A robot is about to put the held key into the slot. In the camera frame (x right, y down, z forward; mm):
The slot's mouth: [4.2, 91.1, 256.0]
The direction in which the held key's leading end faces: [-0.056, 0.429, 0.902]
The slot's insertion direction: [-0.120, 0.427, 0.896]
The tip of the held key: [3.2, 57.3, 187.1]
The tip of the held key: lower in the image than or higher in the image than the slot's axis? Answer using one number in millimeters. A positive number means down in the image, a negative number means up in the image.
-0.9

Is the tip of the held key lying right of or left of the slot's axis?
Left

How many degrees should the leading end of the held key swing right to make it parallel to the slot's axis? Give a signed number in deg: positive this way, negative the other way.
-3.7
